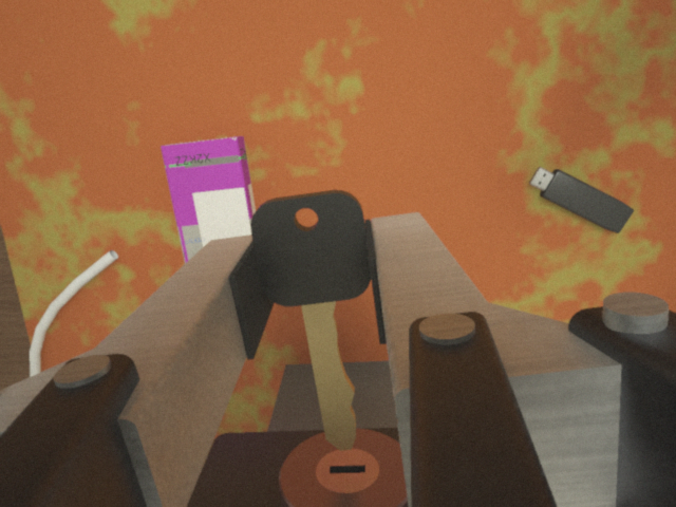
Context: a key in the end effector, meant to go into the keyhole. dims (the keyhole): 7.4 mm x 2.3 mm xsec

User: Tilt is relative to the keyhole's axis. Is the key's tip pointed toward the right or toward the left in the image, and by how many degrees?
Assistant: Toward the right, 5°
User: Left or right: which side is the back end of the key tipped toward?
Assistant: Left
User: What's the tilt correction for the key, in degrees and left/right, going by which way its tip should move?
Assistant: 5° left
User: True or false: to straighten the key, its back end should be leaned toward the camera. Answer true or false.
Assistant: false
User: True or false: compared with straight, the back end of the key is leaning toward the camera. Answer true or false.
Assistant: true
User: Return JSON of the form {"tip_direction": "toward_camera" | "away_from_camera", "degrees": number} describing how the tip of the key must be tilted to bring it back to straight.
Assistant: {"tip_direction": "toward_camera", "degrees": 2}
